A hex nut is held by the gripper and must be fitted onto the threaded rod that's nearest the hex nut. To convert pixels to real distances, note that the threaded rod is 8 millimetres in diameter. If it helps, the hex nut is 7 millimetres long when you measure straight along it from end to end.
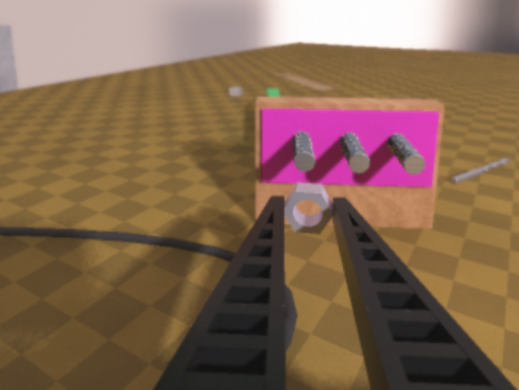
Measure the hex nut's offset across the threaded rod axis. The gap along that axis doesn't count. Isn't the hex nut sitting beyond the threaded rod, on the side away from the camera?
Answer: Yes
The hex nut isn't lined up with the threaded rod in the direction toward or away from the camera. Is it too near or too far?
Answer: Too far
